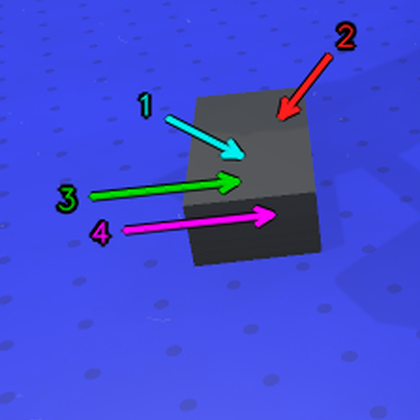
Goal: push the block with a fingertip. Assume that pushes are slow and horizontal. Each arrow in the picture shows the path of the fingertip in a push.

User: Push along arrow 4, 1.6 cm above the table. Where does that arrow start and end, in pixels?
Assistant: From (125, 230) to (271, 214)

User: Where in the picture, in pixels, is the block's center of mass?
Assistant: (254, 168)

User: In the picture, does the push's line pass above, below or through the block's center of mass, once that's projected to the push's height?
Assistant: Below it

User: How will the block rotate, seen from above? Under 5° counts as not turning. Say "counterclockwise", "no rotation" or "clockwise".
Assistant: counterclockwise
